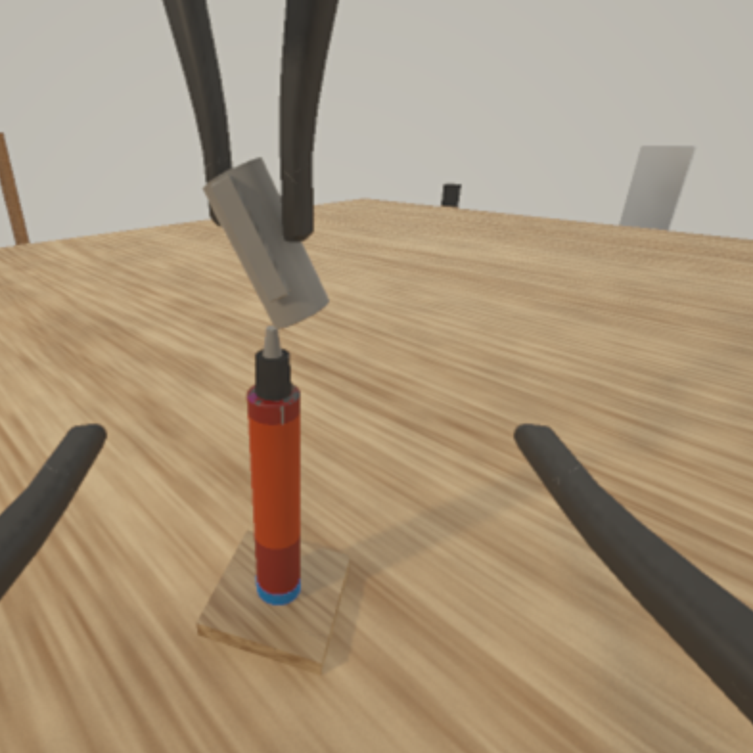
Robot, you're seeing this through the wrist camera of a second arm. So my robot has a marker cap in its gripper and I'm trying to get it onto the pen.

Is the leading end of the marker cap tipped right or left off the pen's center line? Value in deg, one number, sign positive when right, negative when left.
26
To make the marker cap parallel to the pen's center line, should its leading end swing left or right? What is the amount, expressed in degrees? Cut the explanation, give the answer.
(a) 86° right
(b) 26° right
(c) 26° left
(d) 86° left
c
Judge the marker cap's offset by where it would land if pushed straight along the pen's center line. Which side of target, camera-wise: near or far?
Near.
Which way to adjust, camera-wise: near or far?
Far.
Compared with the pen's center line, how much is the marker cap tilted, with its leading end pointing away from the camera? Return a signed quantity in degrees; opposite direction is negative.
-8
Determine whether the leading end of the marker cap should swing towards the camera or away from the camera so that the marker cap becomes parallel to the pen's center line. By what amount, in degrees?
Away, 8°
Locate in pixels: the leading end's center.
(302,314)
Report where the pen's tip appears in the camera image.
(271,327)
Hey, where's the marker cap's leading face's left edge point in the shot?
(274,327)
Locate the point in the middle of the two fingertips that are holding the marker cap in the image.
(258,232)
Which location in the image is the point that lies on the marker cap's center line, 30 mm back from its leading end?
(247,204)
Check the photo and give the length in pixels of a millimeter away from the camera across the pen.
1.4
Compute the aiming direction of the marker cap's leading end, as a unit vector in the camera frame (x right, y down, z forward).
[0.44, 0.86, 0.26]
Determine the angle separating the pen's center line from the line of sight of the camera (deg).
68°
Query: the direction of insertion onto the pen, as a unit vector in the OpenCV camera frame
[0.01, 0.91, 0.42]
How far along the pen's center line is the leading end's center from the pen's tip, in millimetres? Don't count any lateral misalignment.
5.4 mm
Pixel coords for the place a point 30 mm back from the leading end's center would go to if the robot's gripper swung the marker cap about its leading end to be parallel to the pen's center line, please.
(302,191)
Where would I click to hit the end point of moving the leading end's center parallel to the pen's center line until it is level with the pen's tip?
(302,334)
